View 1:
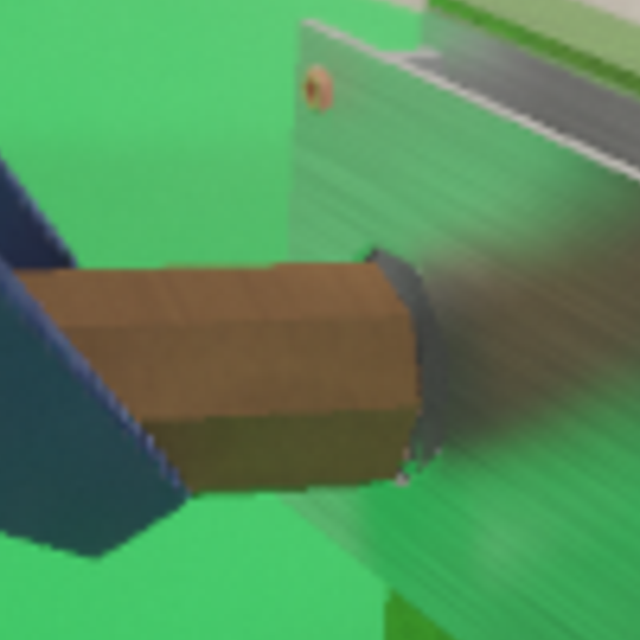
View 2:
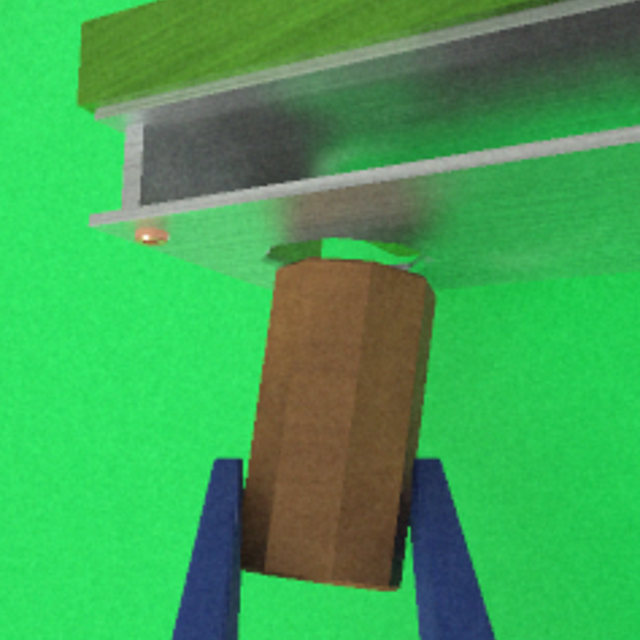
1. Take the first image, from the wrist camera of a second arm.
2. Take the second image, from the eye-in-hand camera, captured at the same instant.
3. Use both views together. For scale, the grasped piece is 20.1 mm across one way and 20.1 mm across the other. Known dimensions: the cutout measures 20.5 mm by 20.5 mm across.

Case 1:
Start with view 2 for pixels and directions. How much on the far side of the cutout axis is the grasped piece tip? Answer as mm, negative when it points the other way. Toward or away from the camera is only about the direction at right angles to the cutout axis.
-0.8
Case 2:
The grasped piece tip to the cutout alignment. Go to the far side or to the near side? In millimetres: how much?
Far side, 0.8 mm
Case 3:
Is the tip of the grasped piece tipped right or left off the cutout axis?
Right
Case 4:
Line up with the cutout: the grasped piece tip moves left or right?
Left
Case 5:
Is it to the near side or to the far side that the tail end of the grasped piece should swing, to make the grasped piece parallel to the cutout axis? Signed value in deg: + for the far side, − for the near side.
1.2
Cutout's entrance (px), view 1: (385, 364)
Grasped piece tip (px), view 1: (371, 375)
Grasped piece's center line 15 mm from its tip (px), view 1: (222, 382)
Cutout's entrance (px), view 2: (345, 260)
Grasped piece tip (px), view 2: (357, 278)
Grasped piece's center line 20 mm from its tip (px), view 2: (338, 426)
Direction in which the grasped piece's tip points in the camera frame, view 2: [0.14, -0.98, 0.15]
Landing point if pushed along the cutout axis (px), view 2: (358, 259)
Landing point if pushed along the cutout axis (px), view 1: (395, 372)
